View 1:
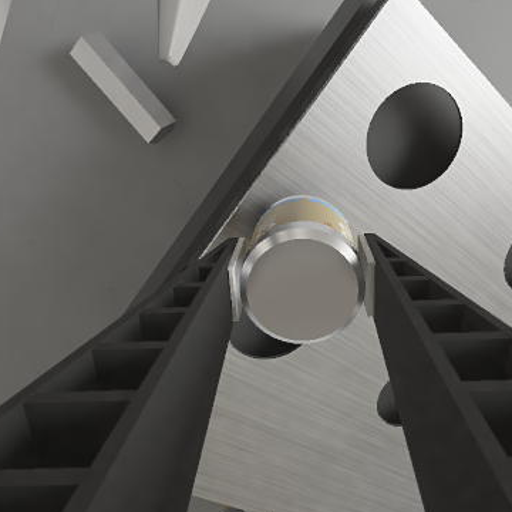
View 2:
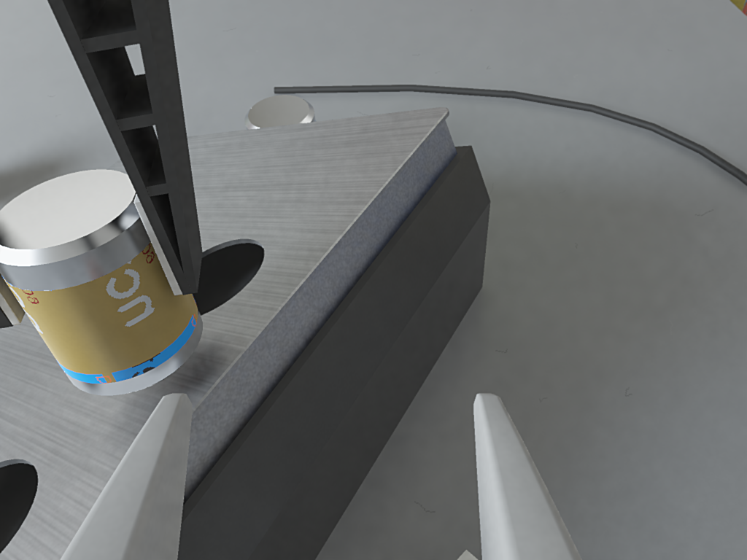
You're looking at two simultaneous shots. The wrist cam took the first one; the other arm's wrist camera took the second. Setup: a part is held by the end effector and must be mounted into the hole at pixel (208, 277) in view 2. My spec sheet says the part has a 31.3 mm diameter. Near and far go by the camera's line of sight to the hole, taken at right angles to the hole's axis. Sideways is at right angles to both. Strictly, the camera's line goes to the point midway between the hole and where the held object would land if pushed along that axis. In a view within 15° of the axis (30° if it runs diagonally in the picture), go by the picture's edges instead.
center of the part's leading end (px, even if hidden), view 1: (302, 241)
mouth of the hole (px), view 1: (271, 320)
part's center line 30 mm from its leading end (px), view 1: (302, 277)
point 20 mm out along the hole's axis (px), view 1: (283, 351)
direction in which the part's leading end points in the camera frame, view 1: [0.00, -0.37, 0.93]
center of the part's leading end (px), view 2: (138, 348)
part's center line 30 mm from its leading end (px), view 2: (85, 245)
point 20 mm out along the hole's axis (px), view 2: (169, 220)
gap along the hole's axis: 7.5 mm
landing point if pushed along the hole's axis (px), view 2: (156, 369)
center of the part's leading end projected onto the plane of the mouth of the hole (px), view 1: (296, 233)

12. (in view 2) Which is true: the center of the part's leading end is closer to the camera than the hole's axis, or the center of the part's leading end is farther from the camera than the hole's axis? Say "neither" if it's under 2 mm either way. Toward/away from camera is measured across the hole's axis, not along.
closer

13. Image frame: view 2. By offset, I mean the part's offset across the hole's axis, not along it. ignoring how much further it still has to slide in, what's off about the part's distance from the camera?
it's too close

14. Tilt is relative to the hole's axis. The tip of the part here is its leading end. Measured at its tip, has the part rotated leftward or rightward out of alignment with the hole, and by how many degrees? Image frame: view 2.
Leftward, 10.5°

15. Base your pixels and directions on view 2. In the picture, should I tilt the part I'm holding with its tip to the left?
No

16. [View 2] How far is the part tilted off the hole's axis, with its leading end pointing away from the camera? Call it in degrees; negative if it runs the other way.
11.3

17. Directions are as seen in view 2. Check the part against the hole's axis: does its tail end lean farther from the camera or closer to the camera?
closer

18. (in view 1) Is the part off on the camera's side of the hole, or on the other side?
the camera's side

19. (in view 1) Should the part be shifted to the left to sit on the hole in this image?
Yes
